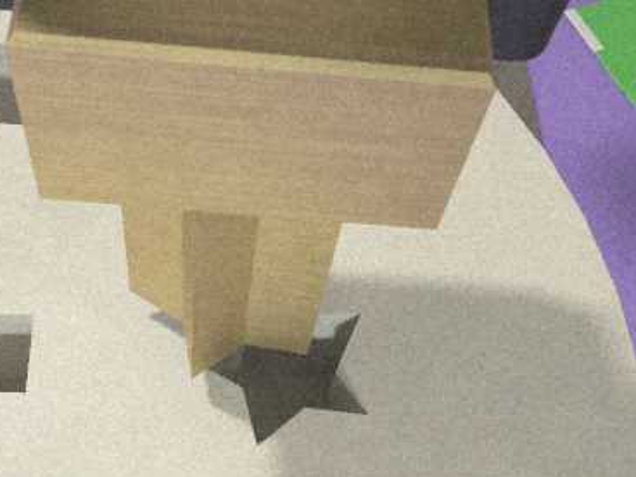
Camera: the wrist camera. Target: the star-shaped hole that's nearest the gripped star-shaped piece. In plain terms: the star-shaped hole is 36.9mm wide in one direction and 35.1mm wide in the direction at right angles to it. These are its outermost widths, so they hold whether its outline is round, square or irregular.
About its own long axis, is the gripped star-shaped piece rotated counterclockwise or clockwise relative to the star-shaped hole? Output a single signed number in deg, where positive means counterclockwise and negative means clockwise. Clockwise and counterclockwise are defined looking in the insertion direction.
-3
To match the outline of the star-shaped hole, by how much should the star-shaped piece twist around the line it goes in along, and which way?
Anticlockwise, 3°.
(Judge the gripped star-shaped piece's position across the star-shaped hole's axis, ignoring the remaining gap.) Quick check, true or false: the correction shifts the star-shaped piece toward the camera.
True
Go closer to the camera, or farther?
Closer.
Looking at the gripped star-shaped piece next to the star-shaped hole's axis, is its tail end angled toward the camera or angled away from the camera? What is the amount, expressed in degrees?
Away, 1°
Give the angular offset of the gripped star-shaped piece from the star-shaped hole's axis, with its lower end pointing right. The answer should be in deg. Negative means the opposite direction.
1
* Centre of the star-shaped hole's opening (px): (286, 360)
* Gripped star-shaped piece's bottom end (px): (228, 298)
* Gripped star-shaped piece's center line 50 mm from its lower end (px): (245, 102)
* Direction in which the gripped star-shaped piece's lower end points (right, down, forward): [-0.07, 0.43, 0.90]
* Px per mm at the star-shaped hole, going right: 5.1
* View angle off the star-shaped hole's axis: 28°
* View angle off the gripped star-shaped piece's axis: 33°
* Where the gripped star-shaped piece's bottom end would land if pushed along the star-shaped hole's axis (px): (227, 315)
